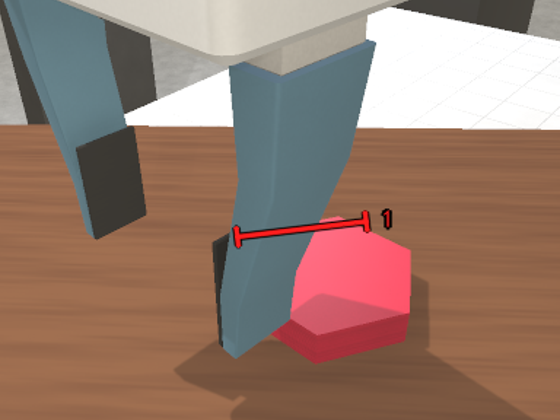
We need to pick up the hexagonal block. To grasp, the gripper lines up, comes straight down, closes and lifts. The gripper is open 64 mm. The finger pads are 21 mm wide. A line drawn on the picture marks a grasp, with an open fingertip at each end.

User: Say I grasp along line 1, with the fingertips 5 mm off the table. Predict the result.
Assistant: A finger catches its edge, and pushes it aside.
